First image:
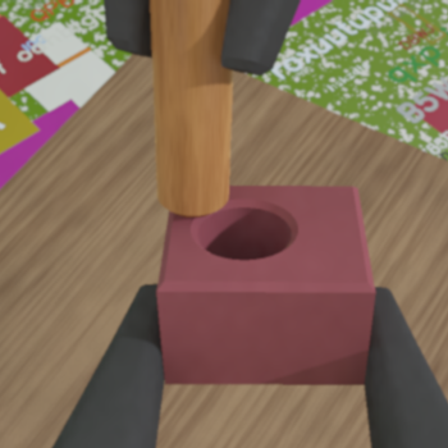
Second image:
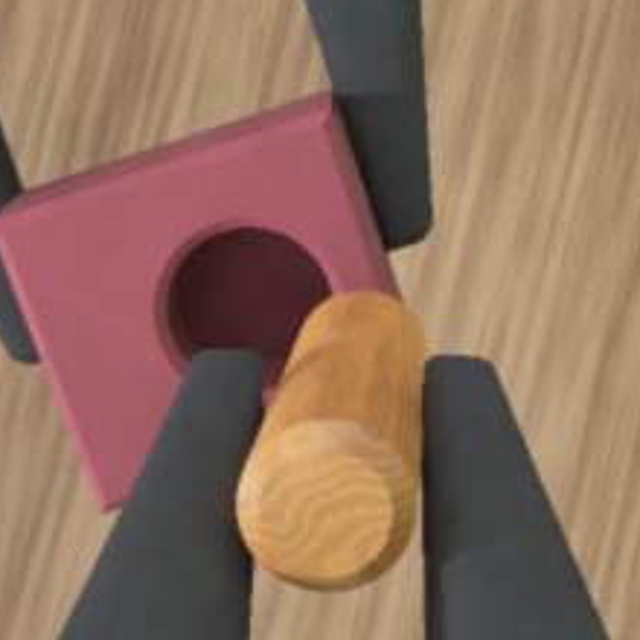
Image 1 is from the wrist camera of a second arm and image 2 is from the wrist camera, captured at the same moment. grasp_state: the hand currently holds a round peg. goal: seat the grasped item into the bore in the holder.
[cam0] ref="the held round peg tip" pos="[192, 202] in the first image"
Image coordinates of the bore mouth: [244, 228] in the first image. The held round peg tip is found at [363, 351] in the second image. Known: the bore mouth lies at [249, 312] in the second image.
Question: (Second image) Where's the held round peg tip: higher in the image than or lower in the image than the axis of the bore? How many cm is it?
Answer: Lower, 0.36 cm
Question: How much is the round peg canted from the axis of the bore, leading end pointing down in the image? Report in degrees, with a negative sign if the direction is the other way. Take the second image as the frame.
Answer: +1
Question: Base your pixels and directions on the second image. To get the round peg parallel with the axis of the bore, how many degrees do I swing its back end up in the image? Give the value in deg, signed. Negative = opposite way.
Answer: -1
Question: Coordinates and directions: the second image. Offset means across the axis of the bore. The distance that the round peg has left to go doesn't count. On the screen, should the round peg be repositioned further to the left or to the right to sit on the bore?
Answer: It should be repositioned further to the left.
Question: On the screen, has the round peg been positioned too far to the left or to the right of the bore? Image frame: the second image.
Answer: It has been positioned too far to the right.
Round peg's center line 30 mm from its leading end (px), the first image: [193, 37]
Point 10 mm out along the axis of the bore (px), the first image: [244, 176]
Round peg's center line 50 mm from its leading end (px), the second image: [327, 502]
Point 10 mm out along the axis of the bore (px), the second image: [243, 335]
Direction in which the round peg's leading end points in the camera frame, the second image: [0.04, -0.24, 0.97]
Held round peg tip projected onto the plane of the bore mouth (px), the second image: [363, 349]
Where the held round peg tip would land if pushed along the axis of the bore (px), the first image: [193, 205]
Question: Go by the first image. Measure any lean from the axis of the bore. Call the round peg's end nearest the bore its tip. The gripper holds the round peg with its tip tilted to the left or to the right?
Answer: The tip is tilted to the left.
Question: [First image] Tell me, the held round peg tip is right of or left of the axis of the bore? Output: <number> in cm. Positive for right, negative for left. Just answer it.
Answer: -0.87
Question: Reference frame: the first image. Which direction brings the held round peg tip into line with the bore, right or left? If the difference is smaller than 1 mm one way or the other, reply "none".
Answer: Right
